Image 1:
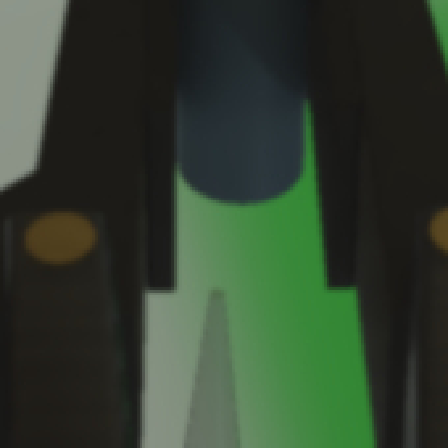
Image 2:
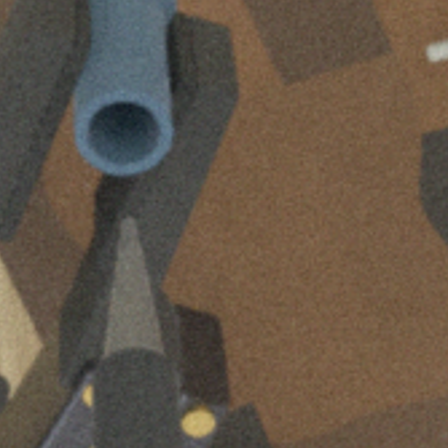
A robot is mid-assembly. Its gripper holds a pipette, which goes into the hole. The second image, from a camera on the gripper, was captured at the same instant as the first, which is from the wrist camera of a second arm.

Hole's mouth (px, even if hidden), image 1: (241, 161)
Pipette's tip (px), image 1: (217, 294)
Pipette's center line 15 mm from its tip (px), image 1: (212, 421)
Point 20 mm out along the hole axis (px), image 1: (239, 325)
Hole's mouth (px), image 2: (123, 133)
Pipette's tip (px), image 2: (128, 222)
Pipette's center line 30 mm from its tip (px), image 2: (135, 394)
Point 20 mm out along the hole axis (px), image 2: (127, 225)
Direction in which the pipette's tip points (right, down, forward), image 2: [-0.03, -0.71, 0.70]
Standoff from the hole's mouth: 11.4 mm
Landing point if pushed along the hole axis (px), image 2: (126, 171)
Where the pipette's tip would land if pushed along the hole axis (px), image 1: (217, 197)

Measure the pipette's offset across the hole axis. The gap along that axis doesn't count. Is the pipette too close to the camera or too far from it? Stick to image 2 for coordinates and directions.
Too far

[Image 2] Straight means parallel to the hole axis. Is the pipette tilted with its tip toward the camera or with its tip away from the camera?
It's tilted 4° with its tip toward the camera.

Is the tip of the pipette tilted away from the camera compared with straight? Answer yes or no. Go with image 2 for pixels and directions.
no

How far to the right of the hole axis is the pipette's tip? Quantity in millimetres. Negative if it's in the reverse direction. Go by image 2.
0.2

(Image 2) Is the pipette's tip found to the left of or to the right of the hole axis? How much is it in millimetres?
Right, 0.2 mm

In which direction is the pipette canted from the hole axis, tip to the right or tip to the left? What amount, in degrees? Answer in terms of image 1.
Right, 1 degree
